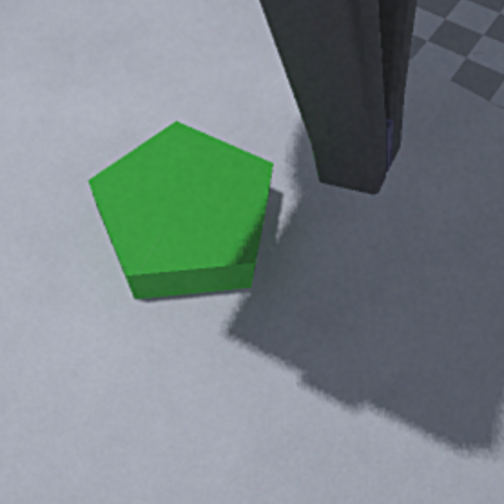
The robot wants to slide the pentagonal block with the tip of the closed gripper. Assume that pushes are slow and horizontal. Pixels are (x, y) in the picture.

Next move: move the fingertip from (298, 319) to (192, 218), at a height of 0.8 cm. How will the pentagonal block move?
It slides along with almost no turn.
